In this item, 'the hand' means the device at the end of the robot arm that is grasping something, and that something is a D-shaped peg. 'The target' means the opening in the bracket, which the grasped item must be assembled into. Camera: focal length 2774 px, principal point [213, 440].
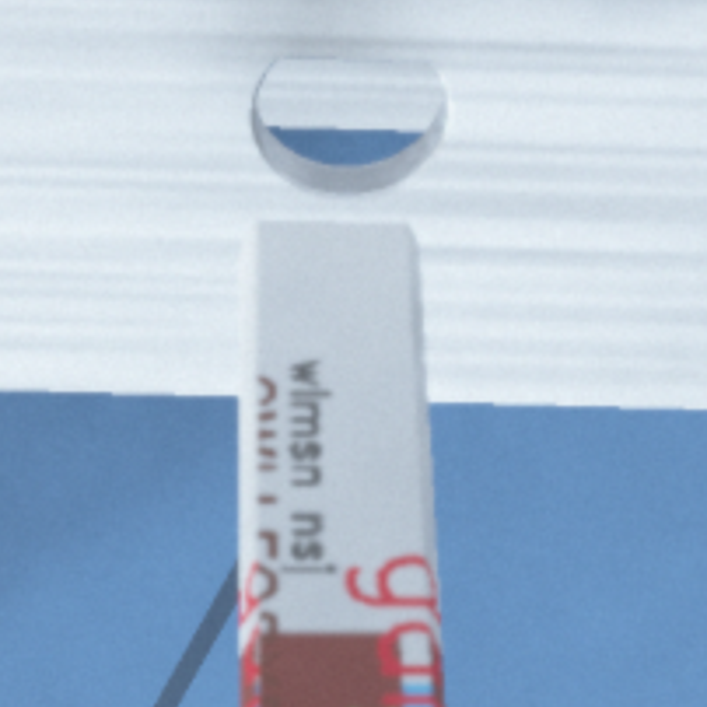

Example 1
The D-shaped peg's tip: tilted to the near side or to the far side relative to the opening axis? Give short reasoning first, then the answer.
If it were straight, the D-shaped peg would be seen about 35° from end-on
It's seen about 45° from end-on
Its back end leans 45 - 35 = 10° to the far side, so its tip points to the near side
So: near side
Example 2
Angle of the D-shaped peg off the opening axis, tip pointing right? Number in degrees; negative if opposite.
2
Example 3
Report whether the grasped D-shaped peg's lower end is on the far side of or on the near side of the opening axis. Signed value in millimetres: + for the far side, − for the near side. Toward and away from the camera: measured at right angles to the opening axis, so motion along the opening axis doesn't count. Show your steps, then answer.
Tip at [330, 253], opening at [351, 115]
Gap along the axis ≈ 9.9 mm
Pushed straight in, it lands at [322, 136]
Its miss has a component of 18.2 px to the far side
Scale that way ≈ 17.87 px/mm
Offset = 18.2 / 17.87 = 1.0 mm
So: 1.0
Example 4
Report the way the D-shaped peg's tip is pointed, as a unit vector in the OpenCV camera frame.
[0.01, -0.76, 0.65]
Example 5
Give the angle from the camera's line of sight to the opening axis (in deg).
32
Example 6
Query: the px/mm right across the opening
21.0
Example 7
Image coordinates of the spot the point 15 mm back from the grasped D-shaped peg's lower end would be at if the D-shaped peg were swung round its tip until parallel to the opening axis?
[343, 462]
